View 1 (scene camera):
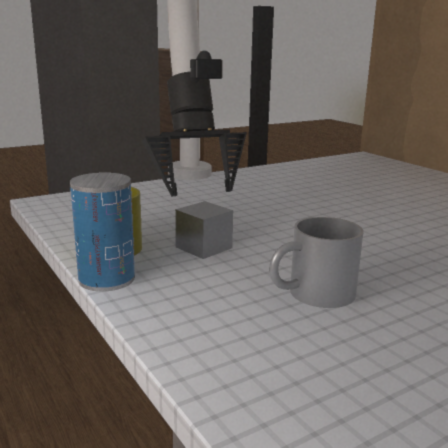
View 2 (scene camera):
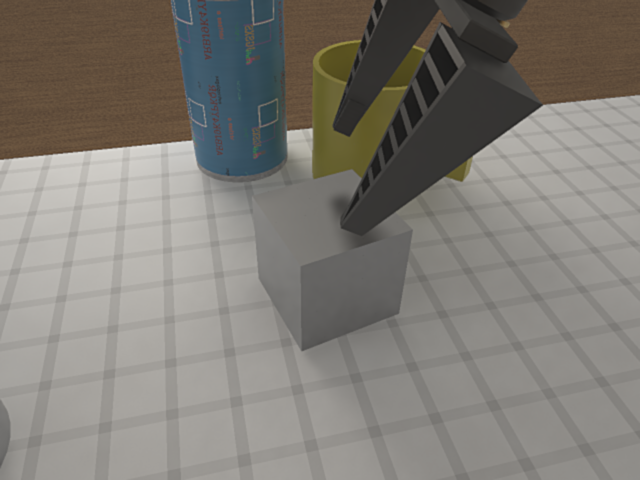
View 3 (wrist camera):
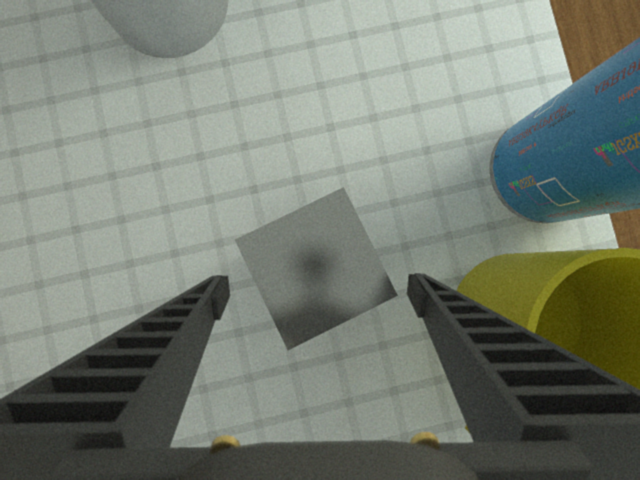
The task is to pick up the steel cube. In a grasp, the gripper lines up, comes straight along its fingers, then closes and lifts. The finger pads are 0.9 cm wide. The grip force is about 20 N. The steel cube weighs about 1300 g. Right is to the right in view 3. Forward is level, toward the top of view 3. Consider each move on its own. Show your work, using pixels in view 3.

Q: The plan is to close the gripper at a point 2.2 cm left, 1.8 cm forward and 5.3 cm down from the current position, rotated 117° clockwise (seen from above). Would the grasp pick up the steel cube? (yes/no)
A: Open fingertips: [246, 304] and [304, 188]
Their height above the table: 2.2 cm
Way in: clear.
The fingers overlap it by 3.5 cm from their tips.
They meet a corner or a slope.
That's too steep for friction to hold.
Answer: no

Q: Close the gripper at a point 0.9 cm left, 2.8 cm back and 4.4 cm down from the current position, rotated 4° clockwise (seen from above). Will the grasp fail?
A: Open fingertips: [231, 331] and [368, 339]
Their height above the table: 3.1 cm
Way in: clear.
The fingers overlap it by 1.4 cm from their tips.
They meet a corner or a slope.
That's too steep for friction to hold.
Answer: Yes.
